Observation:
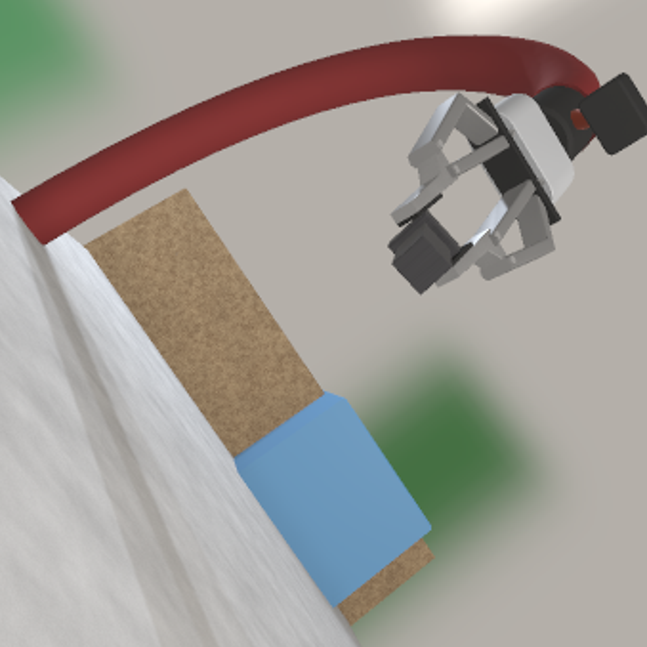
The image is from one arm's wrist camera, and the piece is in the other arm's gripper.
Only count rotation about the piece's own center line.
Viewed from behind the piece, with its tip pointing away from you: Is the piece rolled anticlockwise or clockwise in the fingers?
Clockwise
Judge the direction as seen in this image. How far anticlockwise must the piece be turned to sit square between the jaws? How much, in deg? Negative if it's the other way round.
-10
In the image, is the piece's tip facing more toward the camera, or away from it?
Toward
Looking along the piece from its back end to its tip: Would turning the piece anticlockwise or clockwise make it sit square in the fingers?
Anticlockwise
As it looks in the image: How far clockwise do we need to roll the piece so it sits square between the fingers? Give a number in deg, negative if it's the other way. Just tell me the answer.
10
